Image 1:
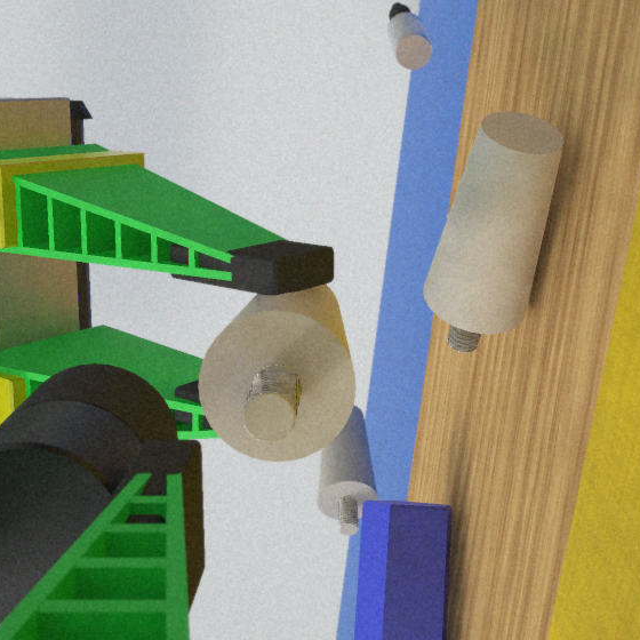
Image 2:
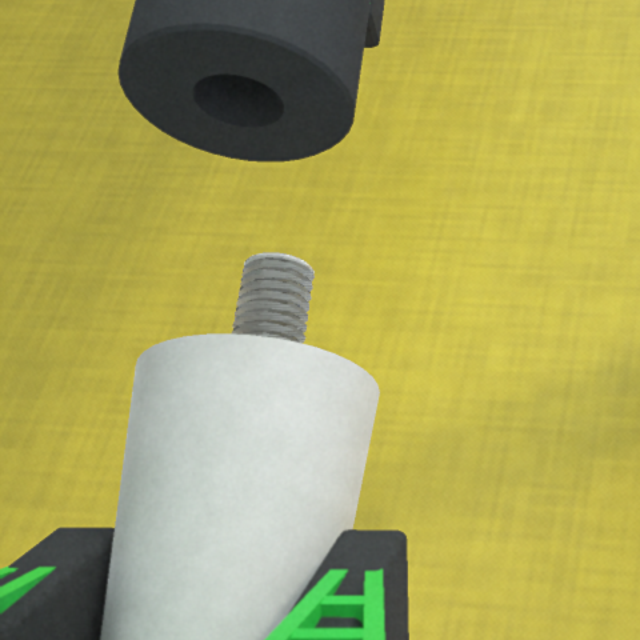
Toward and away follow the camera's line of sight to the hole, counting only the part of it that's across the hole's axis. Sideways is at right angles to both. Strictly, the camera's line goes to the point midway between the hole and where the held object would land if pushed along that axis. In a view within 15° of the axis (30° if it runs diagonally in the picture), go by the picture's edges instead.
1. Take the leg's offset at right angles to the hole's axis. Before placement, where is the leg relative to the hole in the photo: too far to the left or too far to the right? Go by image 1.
It's too far to the right.

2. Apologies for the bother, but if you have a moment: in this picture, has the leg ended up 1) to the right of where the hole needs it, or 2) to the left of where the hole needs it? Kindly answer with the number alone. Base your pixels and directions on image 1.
1

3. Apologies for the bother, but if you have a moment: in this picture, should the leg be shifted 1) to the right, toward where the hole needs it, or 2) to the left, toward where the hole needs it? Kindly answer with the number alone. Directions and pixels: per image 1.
2

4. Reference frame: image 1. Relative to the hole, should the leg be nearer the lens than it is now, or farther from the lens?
Farther
